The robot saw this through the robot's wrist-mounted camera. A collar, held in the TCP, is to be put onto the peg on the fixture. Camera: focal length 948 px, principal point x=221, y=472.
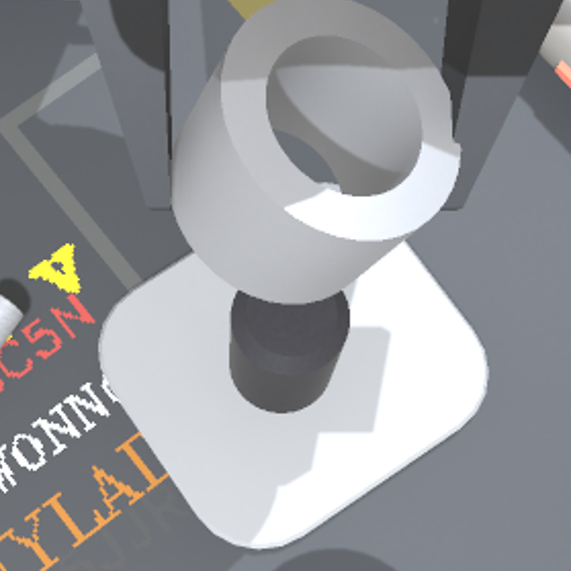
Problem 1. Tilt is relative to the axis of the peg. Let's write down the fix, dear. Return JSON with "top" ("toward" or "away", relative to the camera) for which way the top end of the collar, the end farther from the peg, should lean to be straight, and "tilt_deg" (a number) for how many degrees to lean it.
{"top": "toward", "tilt_deg": 4}

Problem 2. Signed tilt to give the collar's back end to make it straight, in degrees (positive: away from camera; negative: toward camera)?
-4°

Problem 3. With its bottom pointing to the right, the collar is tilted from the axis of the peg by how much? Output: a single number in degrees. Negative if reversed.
-19

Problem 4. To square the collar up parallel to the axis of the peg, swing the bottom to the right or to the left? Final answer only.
right

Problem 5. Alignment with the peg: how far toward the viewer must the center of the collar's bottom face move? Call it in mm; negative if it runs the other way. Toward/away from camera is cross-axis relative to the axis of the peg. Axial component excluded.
11.9

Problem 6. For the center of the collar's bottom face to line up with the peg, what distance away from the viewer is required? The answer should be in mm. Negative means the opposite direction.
-11.9

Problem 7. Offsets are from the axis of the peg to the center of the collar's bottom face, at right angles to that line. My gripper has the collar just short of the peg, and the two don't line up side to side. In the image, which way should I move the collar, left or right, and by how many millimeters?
Right, 4.3 mm

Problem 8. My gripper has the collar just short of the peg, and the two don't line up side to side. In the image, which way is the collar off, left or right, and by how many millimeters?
Left, 4.3 mm
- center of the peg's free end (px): x=291, y=312
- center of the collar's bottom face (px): x=276, y=196
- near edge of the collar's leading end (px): x=262, y=300
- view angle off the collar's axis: 36 deg
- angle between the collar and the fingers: 43 deg
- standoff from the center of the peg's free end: 8.7 mm
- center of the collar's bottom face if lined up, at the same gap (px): x=296, y=288
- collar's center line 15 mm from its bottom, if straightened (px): x=284, y=134
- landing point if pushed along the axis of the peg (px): x=272, y=226
